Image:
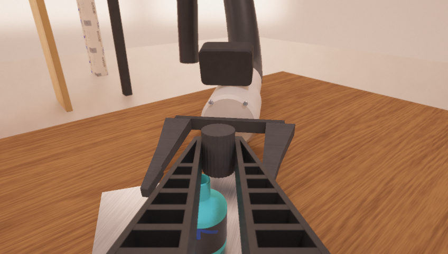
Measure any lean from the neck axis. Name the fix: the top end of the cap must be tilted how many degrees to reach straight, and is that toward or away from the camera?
4 degrees toward the camera
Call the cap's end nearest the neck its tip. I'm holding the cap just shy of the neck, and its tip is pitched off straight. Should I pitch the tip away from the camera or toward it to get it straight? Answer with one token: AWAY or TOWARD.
AWAY
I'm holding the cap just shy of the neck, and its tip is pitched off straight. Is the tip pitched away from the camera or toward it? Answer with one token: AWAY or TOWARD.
TOWARD
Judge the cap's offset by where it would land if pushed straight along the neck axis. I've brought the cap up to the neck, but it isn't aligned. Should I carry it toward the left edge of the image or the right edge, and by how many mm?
The left edge, 10.3 mm
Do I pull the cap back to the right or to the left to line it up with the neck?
left
